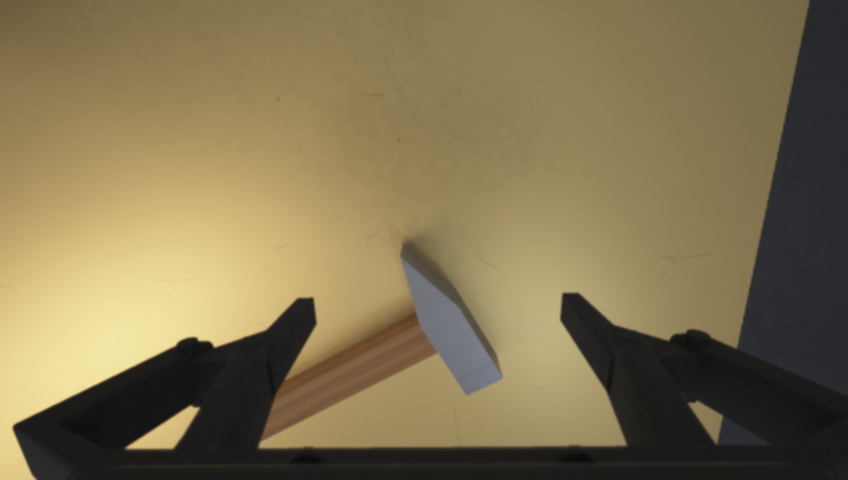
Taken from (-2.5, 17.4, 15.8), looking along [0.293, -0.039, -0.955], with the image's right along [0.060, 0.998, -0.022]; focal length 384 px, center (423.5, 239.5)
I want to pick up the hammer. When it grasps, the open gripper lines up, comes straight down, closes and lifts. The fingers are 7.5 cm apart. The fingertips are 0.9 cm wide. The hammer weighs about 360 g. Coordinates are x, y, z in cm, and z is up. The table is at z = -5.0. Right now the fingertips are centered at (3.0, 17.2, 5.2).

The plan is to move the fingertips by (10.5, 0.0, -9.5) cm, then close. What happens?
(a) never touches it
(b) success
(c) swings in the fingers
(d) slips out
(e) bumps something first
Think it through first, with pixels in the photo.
Open fingertips: (383, 390) and (504, 389)
Their height above the table: 0.8 cm
Way in: clear.
Between the pads: nothing. They close 0.4 cm to the side of it.
Answer: a

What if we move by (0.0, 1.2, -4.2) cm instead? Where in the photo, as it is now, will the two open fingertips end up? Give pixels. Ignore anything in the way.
(374, 261) and (557, 257)

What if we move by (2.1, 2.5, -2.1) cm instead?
(405, 331) and (608, 328)

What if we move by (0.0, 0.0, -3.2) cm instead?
(339, 271) and (533, 268)

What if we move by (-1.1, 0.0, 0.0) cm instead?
(310, 279) and (562, 274)

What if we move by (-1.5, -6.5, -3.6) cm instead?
(174, 240) and (364, 235)

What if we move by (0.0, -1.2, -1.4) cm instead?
(294, 293) and (513, 289)

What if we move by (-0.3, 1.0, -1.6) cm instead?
(357, 281) and (576, 276)

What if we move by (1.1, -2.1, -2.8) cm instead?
(287, 304) and (481, 301)
